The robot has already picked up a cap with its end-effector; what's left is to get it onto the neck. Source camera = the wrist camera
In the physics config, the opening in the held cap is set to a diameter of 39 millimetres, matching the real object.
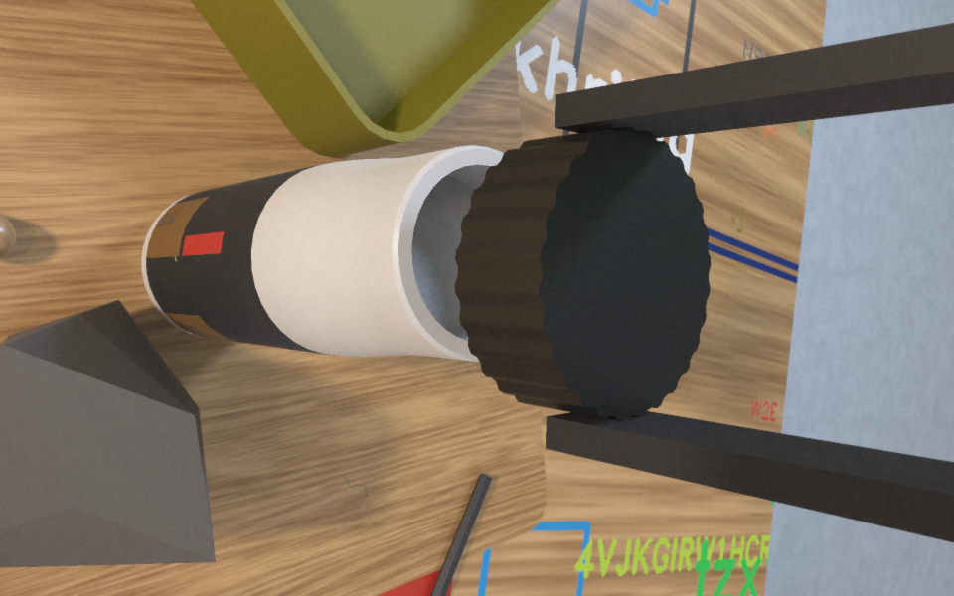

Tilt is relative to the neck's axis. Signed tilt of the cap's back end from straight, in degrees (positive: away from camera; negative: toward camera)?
+4°
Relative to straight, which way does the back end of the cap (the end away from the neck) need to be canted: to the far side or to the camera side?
Camera side
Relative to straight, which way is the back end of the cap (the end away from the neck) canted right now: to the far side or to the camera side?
Far side
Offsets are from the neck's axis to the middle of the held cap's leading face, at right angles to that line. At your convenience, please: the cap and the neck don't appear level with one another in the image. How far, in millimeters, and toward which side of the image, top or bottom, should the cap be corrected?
Toward the top, 3.6 mm
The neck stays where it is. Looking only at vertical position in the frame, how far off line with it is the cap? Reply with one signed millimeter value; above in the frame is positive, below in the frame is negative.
-3.6 mm
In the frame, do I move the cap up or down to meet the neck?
up
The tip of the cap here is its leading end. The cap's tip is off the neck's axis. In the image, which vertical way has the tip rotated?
Up
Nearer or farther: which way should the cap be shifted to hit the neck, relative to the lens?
Nearer
